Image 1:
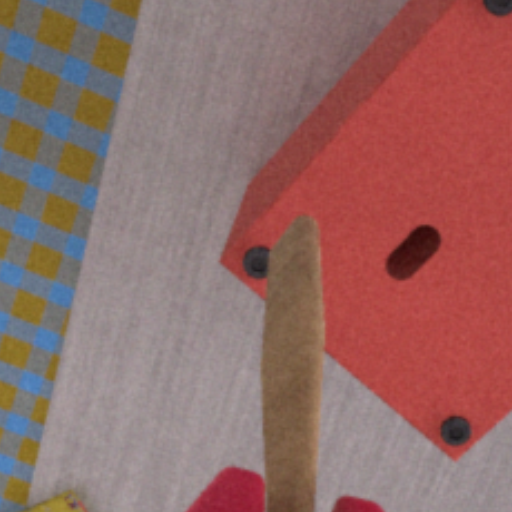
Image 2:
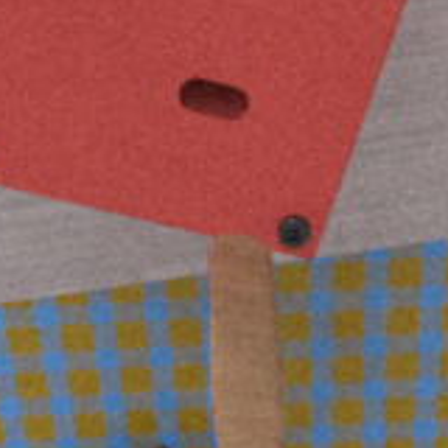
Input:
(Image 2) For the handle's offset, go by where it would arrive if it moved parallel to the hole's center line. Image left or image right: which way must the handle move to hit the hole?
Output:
Image left

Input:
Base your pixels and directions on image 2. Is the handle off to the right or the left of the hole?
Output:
It's off to the right.

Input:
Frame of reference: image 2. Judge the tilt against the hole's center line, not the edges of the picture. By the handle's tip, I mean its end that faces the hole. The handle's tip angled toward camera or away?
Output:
away

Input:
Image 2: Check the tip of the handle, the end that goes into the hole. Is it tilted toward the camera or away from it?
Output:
Away from it

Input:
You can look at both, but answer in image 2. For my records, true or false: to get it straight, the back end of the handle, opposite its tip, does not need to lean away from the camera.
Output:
False

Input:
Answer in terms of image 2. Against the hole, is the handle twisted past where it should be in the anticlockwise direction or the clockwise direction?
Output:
anticlockwise

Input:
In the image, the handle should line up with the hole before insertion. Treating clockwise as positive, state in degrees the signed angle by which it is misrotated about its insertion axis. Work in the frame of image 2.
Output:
-4°

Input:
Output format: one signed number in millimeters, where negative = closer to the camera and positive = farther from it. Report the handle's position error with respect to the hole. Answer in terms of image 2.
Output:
22

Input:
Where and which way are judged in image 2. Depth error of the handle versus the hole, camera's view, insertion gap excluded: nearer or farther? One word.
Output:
farther

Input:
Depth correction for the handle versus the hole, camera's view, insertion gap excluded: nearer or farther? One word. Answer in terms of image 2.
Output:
nearer
